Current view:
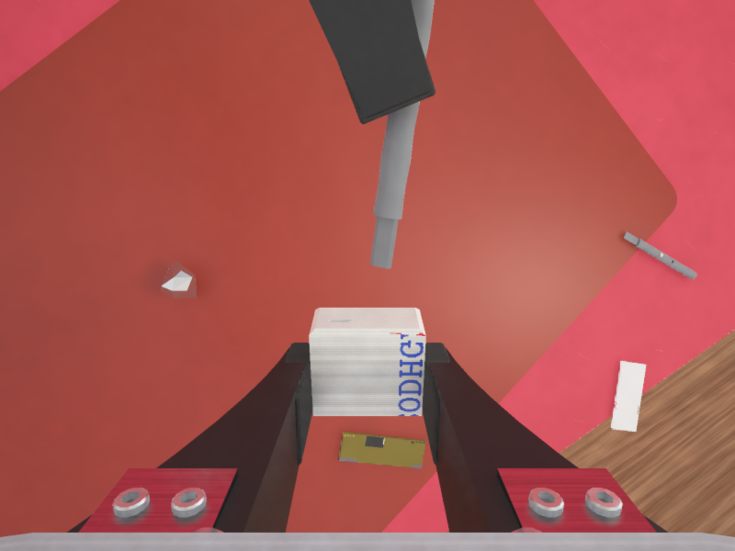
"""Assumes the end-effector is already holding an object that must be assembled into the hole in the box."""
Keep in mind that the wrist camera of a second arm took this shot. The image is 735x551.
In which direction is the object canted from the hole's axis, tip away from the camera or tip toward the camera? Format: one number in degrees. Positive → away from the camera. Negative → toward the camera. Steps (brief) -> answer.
If it were straight, the object would be seen about 70° from end-on
It's seen about 75° from end-on
Its back end leans 75 - 70 = 5° away from the camera, so its tip points toward the camera
Answer: -5
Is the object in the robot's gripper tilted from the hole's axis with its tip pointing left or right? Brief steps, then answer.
Tip at (379, 266)
50 mm back along its center line: (410, 58)
If it were straight, that would be at (382, 53)
The difference has a component of 29.7 px right
At about 4.45 px/mm, that's 29.7 / 4.45 = 6.7 mm
Its back end leans asin(6.7 / 50) = 8° that way, so its tip points left
Answer: left
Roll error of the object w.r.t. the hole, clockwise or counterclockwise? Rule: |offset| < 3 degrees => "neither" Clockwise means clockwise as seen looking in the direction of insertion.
clockwise
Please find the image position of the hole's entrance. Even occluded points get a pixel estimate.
(340, 320)
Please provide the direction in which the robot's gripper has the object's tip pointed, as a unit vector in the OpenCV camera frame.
[-0.13, 0.95, 0.28]
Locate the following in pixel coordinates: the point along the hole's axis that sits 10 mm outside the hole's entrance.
(339, 287)
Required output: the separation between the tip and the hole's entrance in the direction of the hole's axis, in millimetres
15.9 mm
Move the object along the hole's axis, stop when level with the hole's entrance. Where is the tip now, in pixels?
(379, 321)
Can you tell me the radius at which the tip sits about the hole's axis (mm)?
10.8 mm
